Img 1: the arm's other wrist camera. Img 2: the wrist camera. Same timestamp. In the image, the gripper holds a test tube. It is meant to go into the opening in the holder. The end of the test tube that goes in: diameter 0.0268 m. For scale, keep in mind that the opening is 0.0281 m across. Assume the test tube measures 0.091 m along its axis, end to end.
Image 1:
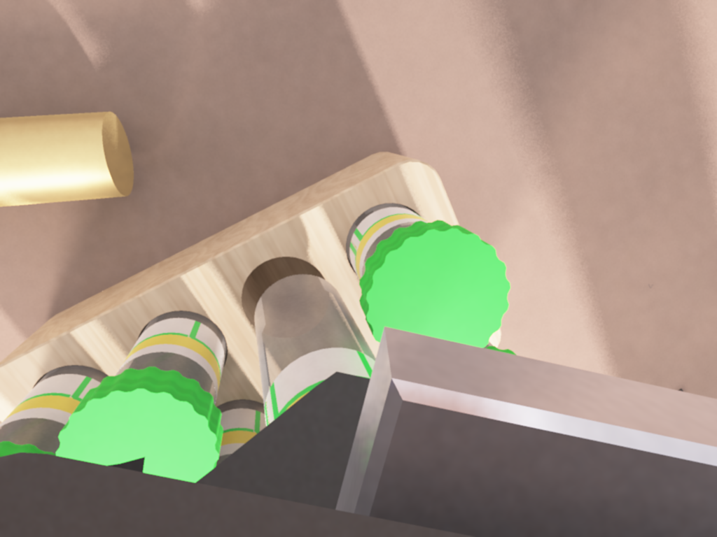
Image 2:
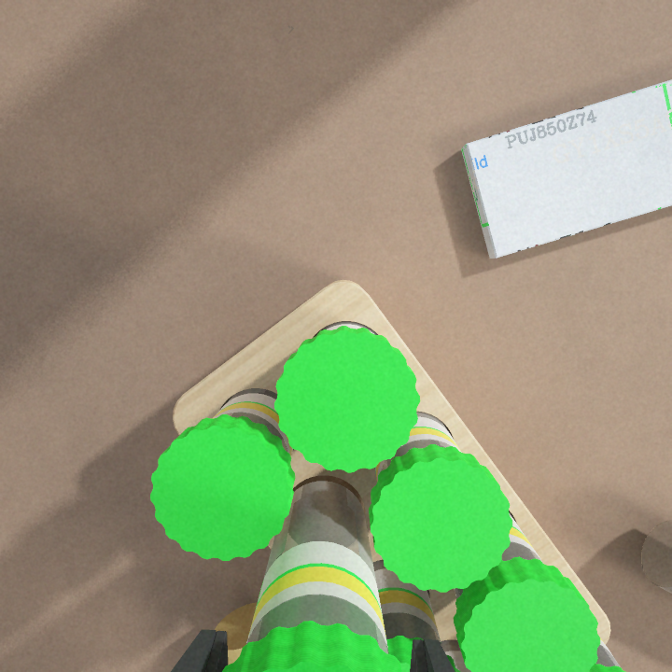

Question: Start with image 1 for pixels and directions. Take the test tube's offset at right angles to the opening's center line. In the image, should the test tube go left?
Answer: Yes
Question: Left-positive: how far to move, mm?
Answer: 3.8 mm
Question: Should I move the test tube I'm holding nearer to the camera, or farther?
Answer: I should move it nearer.
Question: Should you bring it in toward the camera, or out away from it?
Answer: In toward the camera
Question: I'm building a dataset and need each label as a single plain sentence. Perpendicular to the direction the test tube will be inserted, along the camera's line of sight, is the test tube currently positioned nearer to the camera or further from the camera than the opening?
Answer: It is positioned further from the camera.
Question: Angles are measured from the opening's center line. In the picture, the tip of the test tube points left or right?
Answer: left
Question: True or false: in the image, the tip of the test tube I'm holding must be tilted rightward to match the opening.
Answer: True
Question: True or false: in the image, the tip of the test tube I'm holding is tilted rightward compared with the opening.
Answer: False
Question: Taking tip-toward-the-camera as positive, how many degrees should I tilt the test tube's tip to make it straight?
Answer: -3 degrees
